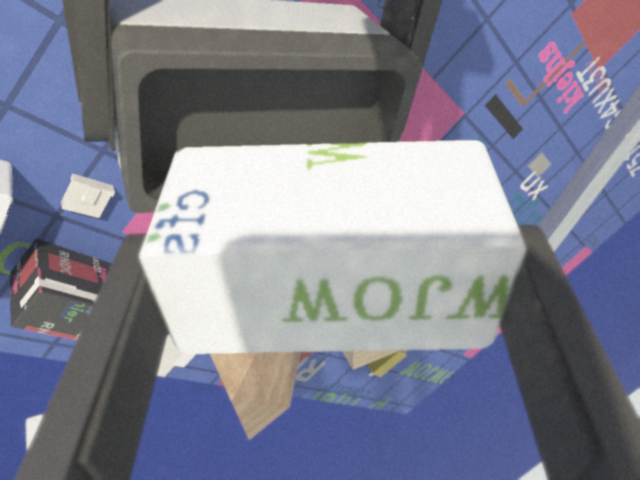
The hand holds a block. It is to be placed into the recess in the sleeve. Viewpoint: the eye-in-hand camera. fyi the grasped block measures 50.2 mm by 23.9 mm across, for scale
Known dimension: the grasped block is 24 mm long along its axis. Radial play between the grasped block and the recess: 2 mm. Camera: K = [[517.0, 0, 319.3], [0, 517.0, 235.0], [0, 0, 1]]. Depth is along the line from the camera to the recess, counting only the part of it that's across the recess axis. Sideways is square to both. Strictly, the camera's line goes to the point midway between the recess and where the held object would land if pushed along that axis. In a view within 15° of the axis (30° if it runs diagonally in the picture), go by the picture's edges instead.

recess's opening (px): (279, 135)
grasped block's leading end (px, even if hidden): (330, 199)
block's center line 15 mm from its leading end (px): (331, 261)
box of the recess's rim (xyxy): [136, 68, 410, 202]
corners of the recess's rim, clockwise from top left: (136, 68), (410, 70), (378, 181), (143, 202)
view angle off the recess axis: 36 deg
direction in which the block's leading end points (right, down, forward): [0.00, -0.69, 0.72]
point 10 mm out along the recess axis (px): (296, 161)
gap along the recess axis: 23 mm
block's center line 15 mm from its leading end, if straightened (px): (367, 256)
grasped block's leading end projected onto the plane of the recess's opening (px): (286, 134)
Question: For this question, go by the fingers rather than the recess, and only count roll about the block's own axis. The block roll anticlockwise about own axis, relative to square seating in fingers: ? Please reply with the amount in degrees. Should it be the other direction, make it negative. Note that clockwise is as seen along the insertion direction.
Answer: 0
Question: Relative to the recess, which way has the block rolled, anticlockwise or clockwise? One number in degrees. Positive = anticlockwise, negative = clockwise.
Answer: 12
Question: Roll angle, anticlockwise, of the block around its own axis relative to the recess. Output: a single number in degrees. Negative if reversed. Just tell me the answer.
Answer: 12
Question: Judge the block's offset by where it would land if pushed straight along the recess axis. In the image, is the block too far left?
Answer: No
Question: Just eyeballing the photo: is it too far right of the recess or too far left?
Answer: It's too far right.
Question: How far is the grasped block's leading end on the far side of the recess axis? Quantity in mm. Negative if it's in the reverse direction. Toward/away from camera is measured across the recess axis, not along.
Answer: 1
